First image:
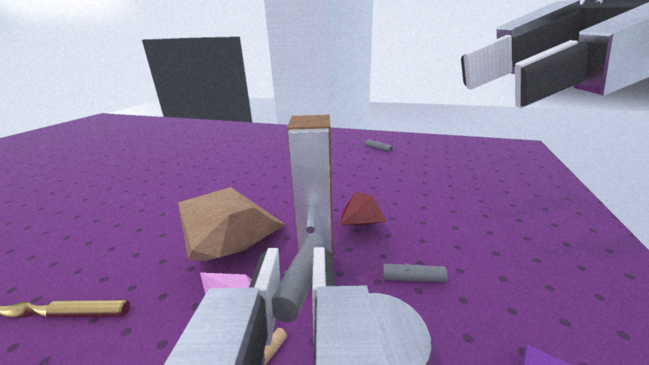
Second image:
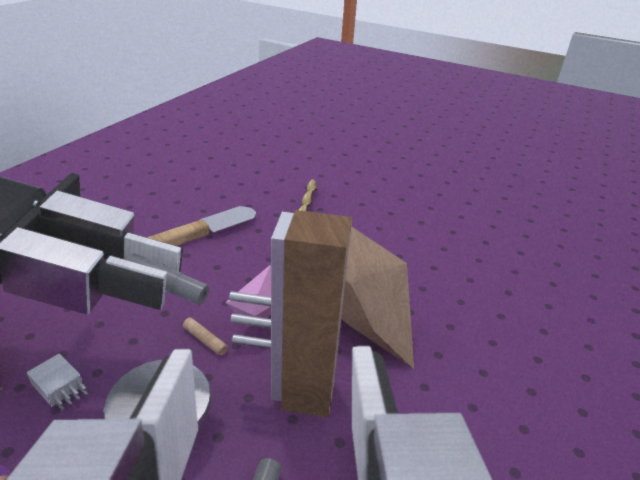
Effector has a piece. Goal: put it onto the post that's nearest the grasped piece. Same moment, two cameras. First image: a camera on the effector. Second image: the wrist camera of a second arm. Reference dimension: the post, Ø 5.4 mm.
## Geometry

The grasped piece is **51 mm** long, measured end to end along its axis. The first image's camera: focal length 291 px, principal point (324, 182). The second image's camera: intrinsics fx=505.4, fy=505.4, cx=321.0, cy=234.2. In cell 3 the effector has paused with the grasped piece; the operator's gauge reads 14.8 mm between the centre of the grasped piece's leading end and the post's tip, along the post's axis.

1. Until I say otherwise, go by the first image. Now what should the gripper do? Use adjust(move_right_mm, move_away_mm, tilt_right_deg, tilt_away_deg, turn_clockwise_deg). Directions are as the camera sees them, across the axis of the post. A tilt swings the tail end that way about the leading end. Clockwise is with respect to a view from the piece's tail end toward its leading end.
adjust(-3.4, 1.1, 14, 5, 0)
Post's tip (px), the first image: (310, 230)
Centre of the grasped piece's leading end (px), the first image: (315, 244)
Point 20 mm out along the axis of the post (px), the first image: (309, 251)
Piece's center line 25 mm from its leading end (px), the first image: (302, 271)
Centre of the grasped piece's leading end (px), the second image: (203, 295)
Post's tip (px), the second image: (230, 295)
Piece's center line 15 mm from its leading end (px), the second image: (181, 285)
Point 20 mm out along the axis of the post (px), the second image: (197, 291)
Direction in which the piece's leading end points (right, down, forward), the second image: [0.91, 0.35, -0.22]
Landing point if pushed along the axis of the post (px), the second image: (228, 298)
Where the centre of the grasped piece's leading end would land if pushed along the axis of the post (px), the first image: (316, 228)
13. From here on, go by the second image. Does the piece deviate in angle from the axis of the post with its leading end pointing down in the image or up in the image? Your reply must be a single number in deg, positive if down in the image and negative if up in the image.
14
